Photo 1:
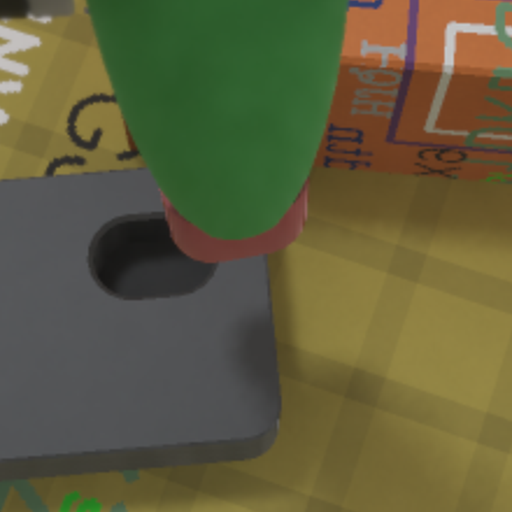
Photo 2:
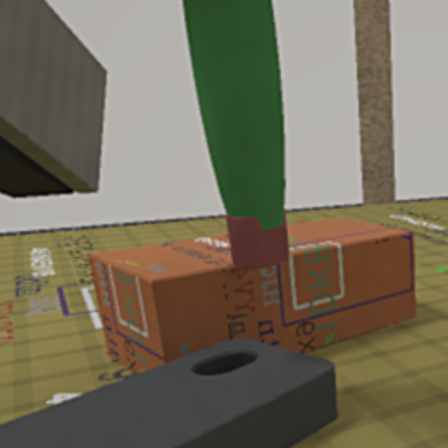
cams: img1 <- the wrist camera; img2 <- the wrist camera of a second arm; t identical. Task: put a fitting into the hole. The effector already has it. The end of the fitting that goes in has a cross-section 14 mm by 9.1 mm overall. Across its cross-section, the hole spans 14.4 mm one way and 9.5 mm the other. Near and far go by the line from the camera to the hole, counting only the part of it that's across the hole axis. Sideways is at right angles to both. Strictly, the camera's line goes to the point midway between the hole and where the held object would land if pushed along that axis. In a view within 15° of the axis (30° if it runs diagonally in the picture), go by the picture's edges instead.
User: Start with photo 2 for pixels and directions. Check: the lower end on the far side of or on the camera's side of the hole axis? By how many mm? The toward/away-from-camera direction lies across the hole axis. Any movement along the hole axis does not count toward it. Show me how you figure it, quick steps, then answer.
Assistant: Photo 2: lower end at (262, 262), hole at (225, 362)
Photo 1: lower end at (237, 217), hole at (153, 255)
Let g be the gap along the axis, d the offset away from photo 2's camera, and s the offset to the right in photo 2
s ≈ 10.3 mm
In photo 2 it looks 21.1 mm out along the axis: 0.93 g + 0.36 d - 0.01 s = 21.1
In photo 1 it looks 9.1 mm across the axis (right is positive): 0.72 d + 0.69 s = 9.1
Solving: g = 21.7 mm, d = 2.8 mm
Answer: Far side, 2.8 mm

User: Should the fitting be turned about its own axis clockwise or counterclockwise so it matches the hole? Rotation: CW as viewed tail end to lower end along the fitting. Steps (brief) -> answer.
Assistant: Across its lower end, its midline runs from (247, 260) to (277, 264)
Matched to the hole, that would run from (249, 260) to (276, 264)
So it's rolled about 5° counterclockwise
Answer: Clockwise

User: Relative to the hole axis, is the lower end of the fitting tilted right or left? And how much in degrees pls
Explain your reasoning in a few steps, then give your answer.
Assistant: Lower end at (262, 262)
30 mm back along its center line: (244, 121)
If it were straight, that would be at (247, 121)
The difference has a component of 3.3 px left
At about 5.08 px/mm, that's 3.3 / 5.08 = 0.6 mm
Its tail end leans asin(0.6 / 30) = 1° that way, so its lower end points right
Answer: Right, 1°
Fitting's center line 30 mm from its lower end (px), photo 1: (226, 82)
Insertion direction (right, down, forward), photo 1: [0.02, 0.25, 0.97]
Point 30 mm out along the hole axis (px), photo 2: (208, 230)
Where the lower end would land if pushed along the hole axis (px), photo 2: (271, 352)
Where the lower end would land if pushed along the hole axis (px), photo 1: (238, 283)

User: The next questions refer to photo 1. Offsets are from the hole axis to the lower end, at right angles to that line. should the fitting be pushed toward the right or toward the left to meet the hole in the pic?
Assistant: toward the left

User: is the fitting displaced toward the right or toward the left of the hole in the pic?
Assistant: toward the right
